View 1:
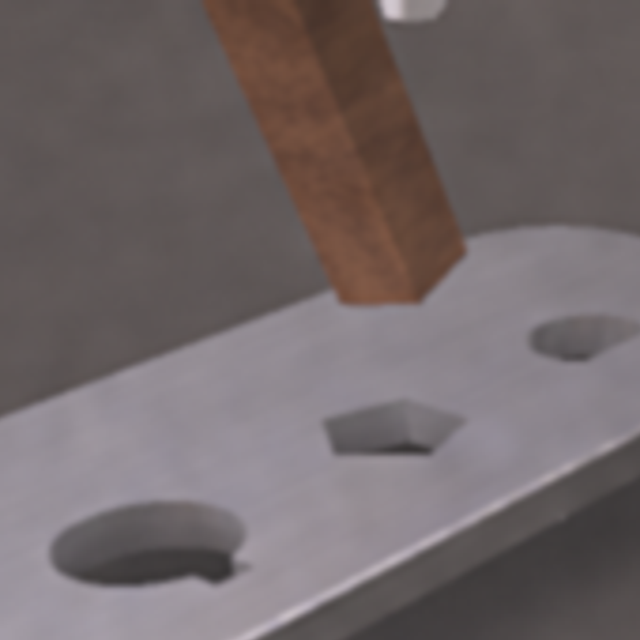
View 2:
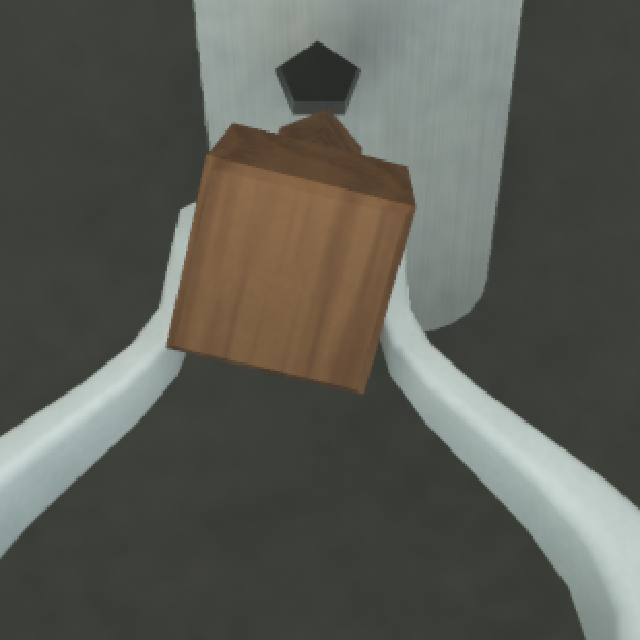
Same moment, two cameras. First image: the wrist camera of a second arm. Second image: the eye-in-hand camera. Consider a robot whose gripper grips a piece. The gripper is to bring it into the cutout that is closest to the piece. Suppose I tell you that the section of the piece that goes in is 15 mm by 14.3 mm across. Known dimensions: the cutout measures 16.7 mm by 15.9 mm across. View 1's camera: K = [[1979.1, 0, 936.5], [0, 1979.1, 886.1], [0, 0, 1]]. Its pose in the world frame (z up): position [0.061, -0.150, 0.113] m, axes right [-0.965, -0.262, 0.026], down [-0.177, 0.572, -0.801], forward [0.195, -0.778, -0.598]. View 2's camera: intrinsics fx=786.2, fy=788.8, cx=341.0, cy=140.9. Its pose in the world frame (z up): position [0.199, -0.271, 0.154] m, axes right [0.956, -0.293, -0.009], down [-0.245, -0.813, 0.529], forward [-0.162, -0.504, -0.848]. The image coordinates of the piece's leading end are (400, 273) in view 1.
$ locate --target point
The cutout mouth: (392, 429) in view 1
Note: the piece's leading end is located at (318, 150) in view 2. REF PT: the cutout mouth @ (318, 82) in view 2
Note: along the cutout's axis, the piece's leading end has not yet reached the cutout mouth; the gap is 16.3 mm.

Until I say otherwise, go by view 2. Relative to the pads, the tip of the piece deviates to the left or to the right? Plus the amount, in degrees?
right, 2°
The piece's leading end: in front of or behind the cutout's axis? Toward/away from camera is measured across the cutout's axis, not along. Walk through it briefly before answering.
View 2: tip at (318, 150), cutout at (318, 82)
View 1: tip at (400, 273), cutout at (392, 429)
Let g be the gap along the axis, d the offset away from view 2's camera, and s the offset to the right in view 2
s ≈ 0.9 mm
In view 2 it looks 11.9 mm out along the axis: 0.47 g + 0.88 d - 0.01 s = 11.9
In view 1 it looks 16.4 mm out along the axis: 0.92 g + 0.24 d + 0.31 s = 16.4
Solving: g = 16.3 mm, d = 4.8 mm
Answer: behind
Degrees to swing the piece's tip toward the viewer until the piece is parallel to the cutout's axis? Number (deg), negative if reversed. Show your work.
If it were straight, the piece would be seen about 33° from end-on
It's seen about 14° from end-on
Its back end leans 33 - 14 = 19° toward the viewer, so its tip points away from the viewer
Answer: 19
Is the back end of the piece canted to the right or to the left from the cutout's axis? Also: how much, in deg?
left, 2°
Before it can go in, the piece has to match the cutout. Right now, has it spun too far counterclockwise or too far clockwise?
clockwise
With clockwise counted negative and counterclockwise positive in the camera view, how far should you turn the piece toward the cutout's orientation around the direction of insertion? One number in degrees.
+14°
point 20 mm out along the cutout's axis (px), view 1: (366, 253)
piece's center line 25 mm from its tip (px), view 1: (312, 63)
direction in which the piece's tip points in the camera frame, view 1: [0.14, 0.59, 0.80]
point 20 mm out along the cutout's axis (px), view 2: (314, 137)
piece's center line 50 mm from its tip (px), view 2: (294, 249)
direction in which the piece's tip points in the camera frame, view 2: [0.03, -0.22, 0.97]
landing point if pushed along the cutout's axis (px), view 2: (321, 105)
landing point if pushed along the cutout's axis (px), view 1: (420, 413)
